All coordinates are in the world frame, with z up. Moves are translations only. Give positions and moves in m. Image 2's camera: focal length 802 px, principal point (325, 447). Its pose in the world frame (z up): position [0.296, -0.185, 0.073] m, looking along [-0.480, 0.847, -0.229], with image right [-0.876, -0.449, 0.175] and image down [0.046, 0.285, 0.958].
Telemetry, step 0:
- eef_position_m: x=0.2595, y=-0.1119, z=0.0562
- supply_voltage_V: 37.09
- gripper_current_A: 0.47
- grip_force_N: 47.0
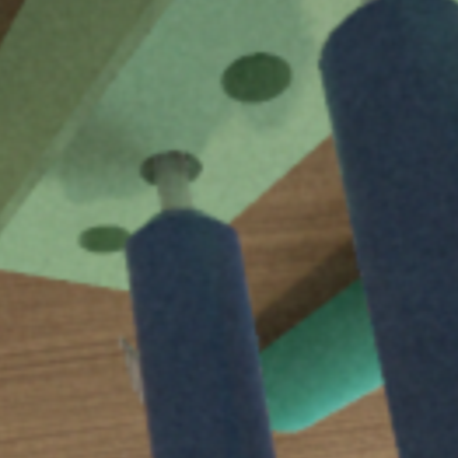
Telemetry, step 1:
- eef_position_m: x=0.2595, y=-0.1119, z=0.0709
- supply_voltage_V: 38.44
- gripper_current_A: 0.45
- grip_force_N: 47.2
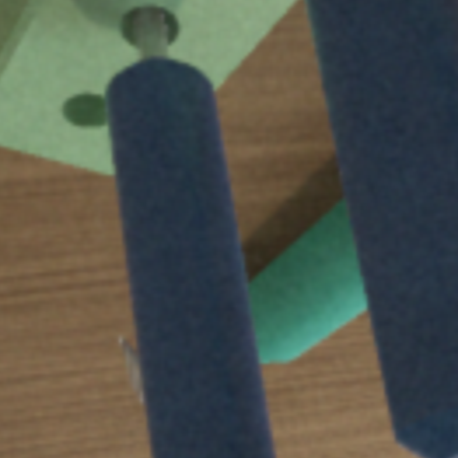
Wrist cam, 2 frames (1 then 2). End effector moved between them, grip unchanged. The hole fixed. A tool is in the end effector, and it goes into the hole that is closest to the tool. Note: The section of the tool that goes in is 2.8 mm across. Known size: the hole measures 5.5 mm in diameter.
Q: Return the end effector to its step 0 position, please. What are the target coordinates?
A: x=0.2595, y=-0.1119, z=0.0562
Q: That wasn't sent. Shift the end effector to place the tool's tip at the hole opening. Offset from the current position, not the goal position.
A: x=0.0002, y=0.0007, z=-0.0255
